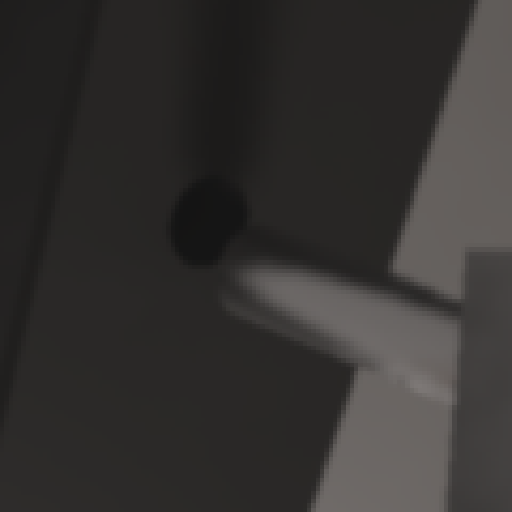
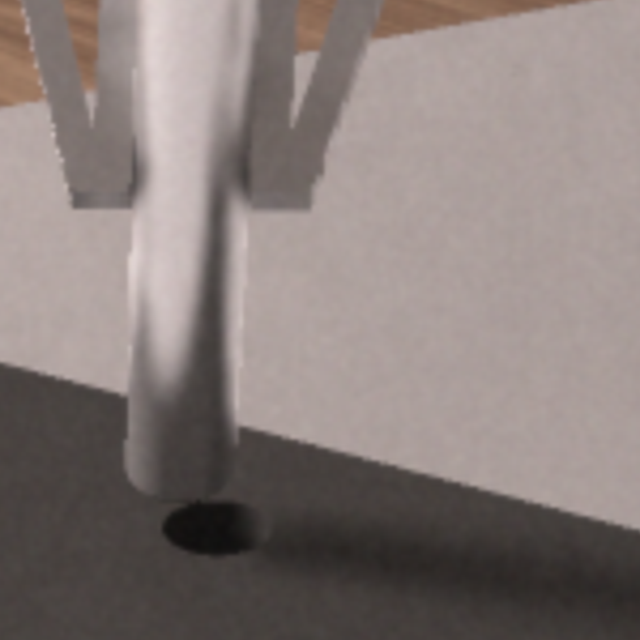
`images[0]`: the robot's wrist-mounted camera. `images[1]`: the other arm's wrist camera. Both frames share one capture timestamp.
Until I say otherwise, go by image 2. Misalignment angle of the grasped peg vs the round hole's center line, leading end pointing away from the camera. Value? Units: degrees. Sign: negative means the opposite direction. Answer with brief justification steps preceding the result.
If it were straight, the grasped peg would be seen about 61° from end-on
It's seen about 52° from end-on
Its rear end leans 61 - 52 = 9° closer to the camera, so its leading end points farther from the camera
Final answer: 9
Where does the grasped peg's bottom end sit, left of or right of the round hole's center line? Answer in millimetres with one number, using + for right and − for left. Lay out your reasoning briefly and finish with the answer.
Leading end at (179, 480), round hole at (216, 527)
Gap along the axis ≈ 4.2 mm
Pushed straight in, it lands at (178, 528)
Its miss has a component of 38.0 px left
Scale that way ≈ 13.11 px/mm
Offset = 38.0 / 13.11 = 2.9 mm
Final answer: -2.9
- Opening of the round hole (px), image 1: (209, 222)
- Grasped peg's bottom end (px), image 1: (242, 266)
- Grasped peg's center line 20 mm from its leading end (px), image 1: (417, 335)
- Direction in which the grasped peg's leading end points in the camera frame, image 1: [-0.77, -0.36, 0.52]
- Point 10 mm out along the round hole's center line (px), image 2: (220, 409)
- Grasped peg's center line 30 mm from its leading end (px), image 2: (193, 130)
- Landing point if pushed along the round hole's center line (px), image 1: (215, 251)
